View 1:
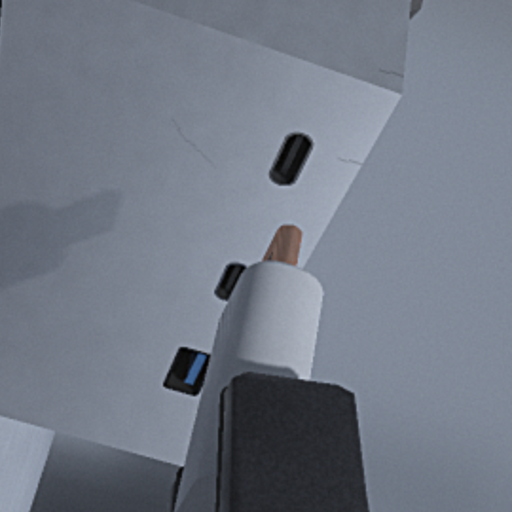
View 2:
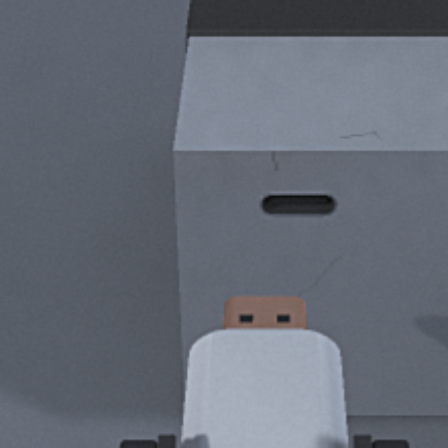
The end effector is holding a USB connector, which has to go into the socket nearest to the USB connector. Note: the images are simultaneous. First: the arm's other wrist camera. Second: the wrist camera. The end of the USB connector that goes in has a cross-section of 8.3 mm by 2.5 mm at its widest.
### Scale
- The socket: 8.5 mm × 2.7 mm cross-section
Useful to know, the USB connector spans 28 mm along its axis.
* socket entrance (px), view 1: x=290, y=159
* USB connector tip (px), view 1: x=281, y=248
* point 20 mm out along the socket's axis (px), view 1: x=263, y=300
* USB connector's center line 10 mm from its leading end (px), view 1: x=264, y=330
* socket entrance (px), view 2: x=298, y=204
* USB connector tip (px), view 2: x=264, y=303
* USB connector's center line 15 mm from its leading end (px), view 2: x=264, y=428
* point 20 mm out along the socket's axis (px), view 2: x=304, y=334
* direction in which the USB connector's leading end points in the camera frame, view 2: [0.00, -0.42, 0.91]
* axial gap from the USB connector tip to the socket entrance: 16 mm
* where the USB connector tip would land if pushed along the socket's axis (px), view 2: x=264, y=203
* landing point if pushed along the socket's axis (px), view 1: x=302, y=137
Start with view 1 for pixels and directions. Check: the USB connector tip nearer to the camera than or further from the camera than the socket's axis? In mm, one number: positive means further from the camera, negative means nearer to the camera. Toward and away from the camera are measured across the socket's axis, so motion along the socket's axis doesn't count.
-4
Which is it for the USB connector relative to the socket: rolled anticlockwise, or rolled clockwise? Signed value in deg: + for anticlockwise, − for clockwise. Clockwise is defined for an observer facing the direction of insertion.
0.0
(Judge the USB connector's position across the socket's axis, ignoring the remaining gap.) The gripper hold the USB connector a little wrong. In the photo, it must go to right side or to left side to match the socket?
Left side
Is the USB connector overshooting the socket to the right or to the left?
right
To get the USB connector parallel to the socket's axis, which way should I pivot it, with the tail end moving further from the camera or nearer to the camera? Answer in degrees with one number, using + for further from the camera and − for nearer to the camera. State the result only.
+0.1
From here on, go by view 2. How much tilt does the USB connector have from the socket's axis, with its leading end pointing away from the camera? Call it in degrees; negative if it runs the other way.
-0.5
